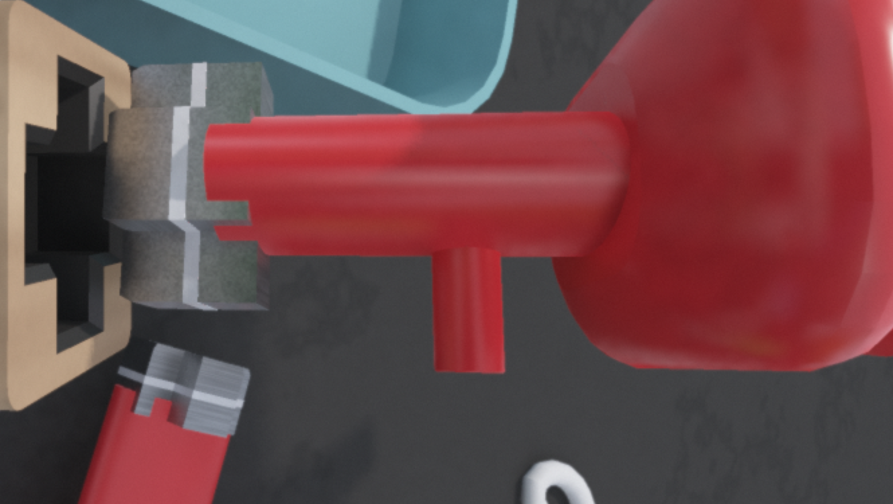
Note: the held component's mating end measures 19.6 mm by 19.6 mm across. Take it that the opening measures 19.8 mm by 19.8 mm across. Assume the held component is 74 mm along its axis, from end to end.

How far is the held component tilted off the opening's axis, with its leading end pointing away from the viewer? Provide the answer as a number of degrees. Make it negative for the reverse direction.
0

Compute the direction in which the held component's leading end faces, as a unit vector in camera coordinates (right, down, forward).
[-0.99, 0.00, 0.13]

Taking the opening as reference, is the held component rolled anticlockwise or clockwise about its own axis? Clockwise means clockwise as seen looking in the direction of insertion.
Clockwise

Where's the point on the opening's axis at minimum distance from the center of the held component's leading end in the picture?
x=118, y=203

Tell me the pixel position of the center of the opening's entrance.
x=82, y=203

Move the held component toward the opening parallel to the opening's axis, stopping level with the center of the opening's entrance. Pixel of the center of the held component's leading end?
x=106, y=190

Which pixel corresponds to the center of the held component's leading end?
x=139, y=190

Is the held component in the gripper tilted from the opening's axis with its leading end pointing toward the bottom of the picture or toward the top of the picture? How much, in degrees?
0°

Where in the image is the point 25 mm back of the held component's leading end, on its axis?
x=435, y=189

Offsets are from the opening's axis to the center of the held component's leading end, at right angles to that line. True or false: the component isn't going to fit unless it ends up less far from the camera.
True

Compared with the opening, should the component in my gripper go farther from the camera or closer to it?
It should go closer to the camera.

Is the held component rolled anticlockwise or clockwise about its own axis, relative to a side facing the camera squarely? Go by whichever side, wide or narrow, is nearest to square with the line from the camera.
Clockwise
